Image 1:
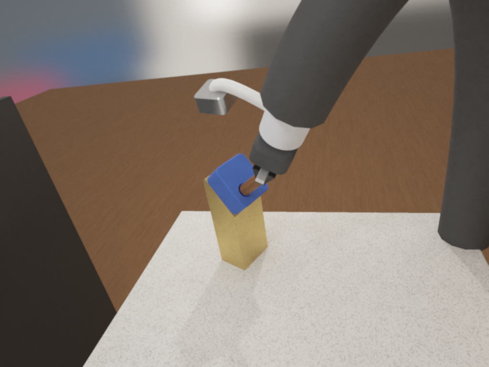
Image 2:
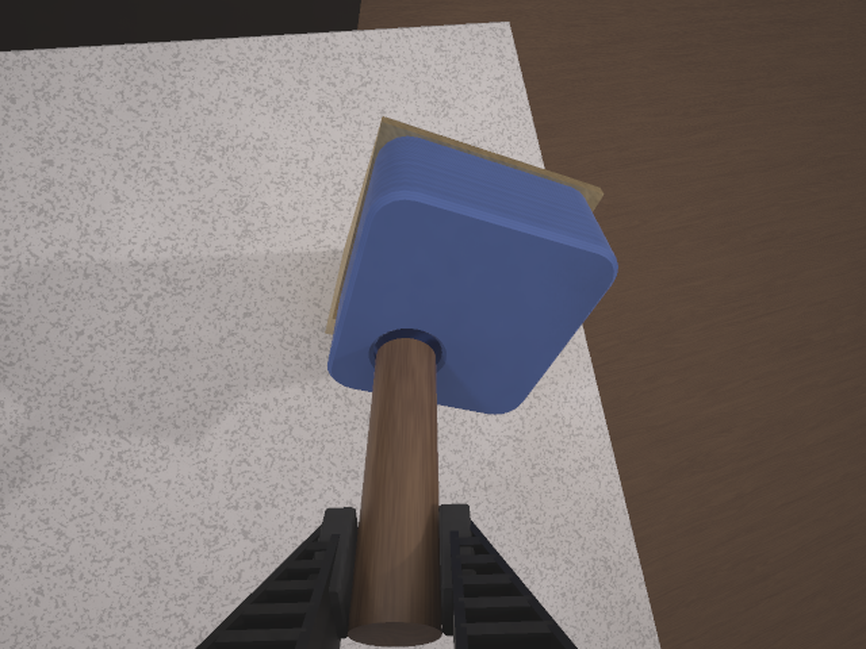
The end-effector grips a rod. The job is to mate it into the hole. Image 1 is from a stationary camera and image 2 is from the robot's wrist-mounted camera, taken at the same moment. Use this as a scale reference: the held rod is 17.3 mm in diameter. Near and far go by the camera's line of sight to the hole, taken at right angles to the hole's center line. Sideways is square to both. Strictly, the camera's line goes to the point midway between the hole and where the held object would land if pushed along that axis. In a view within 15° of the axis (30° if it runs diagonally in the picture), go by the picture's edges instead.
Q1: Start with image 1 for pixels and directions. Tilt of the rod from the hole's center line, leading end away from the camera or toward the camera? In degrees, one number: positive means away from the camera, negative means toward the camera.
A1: 0
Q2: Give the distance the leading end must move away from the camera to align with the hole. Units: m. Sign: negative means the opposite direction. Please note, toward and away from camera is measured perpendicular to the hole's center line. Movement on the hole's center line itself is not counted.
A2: 0.0006
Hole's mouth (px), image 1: (245, 190)
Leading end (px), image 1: (245, 189)
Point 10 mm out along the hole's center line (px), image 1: (248, 187)
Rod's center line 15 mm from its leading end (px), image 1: (250, 185)
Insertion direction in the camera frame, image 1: [-0.50, 0.41, 0.77]
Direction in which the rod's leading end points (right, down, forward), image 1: [-0.49, 0.40, 0.77]
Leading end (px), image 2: (406, 359)
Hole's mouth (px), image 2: (407, 356)
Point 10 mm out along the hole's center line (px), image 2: (407, 383)
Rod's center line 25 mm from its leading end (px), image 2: (403, 433)
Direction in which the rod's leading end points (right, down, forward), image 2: [-0.01, -0.69, 0.73]
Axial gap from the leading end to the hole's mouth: 0.0014 m
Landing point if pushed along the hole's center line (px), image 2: (406, 355)
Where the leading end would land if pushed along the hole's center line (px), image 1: (244, 190)
